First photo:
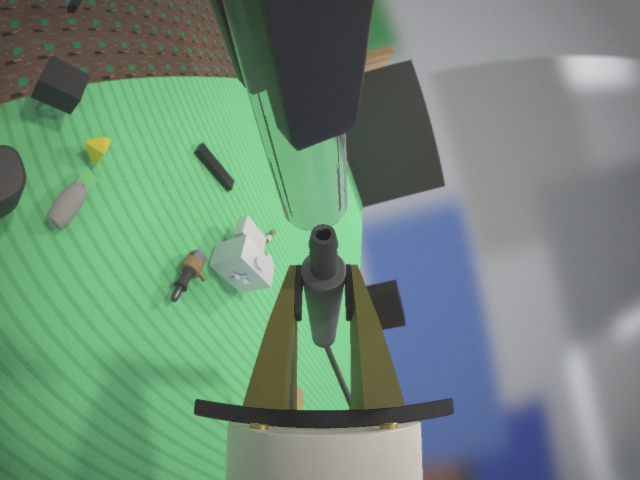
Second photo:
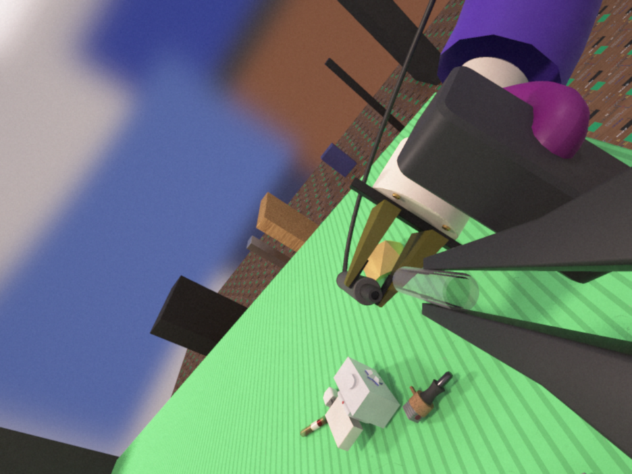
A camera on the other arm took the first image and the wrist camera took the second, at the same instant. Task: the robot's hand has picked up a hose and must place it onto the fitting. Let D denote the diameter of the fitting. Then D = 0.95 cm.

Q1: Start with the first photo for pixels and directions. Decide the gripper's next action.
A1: Swing the hose's rear end 4° right, pivoting on its leading end. Shift the hose 1.8 mm right and 12.4 mm farther from the camera. Then push it straight on.
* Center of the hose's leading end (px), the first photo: [315, 205]
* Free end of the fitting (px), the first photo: [323, 233]
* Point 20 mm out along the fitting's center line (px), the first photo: [323, 185]
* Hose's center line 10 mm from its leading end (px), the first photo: [308, 166]
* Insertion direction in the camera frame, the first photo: [0.01, 0.56, 0.83]
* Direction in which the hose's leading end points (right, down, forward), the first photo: [0.09, 0.54, 0.84]
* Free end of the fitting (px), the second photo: [375, 295]
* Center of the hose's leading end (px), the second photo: [405, 280]
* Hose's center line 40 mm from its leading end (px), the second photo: [452, 290]
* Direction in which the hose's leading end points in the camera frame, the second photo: [-0.13, 0.06, 0.99]
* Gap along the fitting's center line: 27.1 mm
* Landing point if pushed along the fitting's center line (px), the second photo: [389, 277]
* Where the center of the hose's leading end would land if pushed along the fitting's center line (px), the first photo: [318, 271]
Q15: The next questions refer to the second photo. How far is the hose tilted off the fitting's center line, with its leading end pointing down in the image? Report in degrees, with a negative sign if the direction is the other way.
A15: -1
